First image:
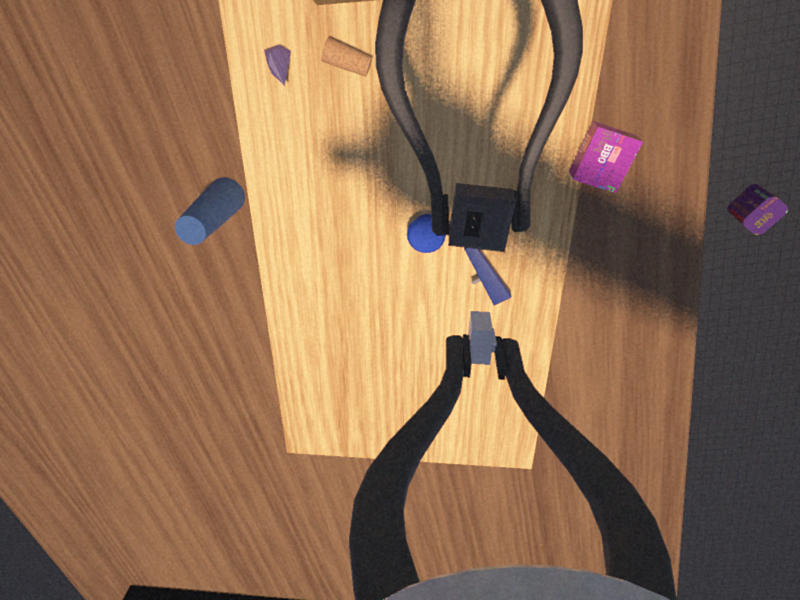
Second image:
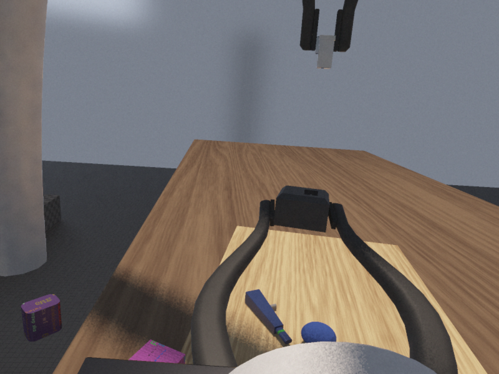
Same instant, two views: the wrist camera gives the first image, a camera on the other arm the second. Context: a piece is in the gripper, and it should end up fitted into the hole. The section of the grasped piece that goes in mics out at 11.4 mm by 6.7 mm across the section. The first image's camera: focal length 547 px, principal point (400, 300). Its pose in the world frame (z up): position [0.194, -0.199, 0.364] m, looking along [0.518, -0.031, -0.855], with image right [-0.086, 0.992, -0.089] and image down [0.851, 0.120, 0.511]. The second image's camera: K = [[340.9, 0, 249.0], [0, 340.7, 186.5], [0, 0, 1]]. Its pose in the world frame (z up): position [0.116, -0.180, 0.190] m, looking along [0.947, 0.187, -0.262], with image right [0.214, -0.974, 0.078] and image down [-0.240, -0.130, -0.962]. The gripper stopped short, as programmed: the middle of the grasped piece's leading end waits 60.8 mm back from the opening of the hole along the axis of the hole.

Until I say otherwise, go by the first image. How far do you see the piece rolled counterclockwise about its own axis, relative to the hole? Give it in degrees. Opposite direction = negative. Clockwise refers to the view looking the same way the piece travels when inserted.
+4

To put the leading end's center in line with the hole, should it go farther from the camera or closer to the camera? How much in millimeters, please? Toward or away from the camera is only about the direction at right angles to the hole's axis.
Closer, 9 mm

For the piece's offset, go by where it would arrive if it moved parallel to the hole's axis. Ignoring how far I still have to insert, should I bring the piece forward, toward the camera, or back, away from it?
I should bring it forward.

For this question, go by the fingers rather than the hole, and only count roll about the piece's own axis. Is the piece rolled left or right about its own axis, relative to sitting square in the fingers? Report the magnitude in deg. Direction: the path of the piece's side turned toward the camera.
0°

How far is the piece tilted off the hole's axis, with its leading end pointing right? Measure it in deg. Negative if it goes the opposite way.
-2

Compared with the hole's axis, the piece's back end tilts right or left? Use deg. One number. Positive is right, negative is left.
+2
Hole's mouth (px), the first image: (473, 224)
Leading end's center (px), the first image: (478, 325)
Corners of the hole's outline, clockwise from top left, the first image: (467, 211), (484, 212), (479, 237), (463, 235)
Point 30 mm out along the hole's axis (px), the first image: (475, 258)
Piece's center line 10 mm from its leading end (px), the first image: (480, 340)
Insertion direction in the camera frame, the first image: [0.09, -0.55, 0.83]
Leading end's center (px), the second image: (323, 68)
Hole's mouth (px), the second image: (311, 192)
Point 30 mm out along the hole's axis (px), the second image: (318, 132)
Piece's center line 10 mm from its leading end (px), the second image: (325, 46)
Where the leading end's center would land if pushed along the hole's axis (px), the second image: (308, 188)
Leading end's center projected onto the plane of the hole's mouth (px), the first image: (473, 243)
